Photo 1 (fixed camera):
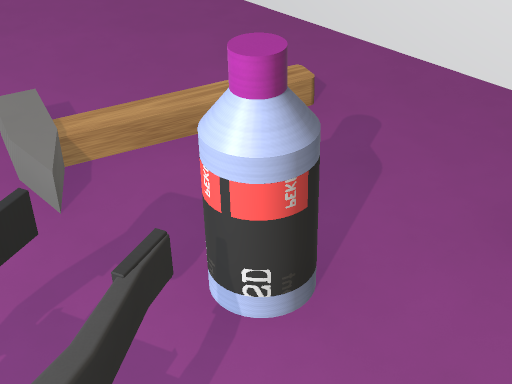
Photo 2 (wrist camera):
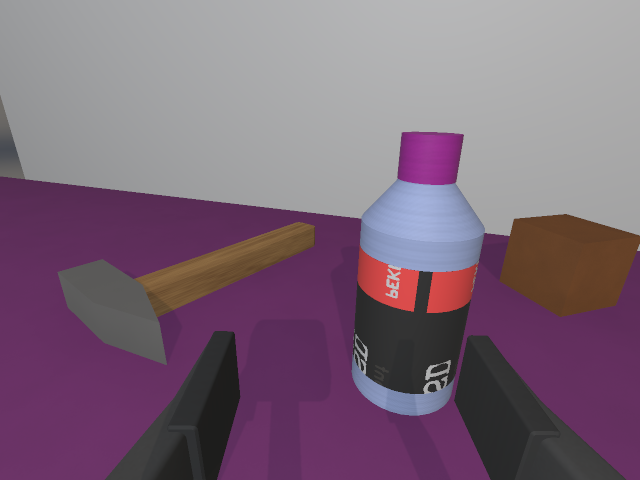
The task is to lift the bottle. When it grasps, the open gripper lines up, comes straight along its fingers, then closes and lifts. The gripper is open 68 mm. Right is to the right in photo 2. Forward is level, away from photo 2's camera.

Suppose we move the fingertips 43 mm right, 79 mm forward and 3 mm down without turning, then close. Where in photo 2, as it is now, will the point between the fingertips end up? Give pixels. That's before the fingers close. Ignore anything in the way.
(417, 266)

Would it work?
Yes.

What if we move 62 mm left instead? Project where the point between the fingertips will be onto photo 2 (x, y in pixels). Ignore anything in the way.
(147, 364)

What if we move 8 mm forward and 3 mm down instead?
(346, 357)
